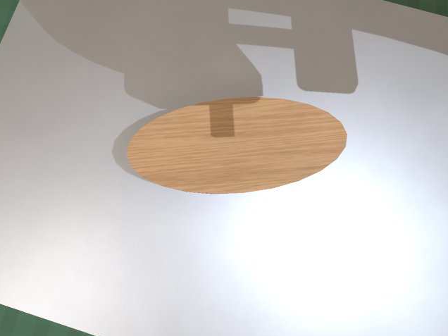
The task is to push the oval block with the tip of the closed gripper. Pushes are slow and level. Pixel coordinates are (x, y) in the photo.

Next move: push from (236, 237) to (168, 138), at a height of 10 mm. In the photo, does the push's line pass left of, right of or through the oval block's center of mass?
Left of it

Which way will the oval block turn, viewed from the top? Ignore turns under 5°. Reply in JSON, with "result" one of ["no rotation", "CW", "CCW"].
{"result": "CW"}
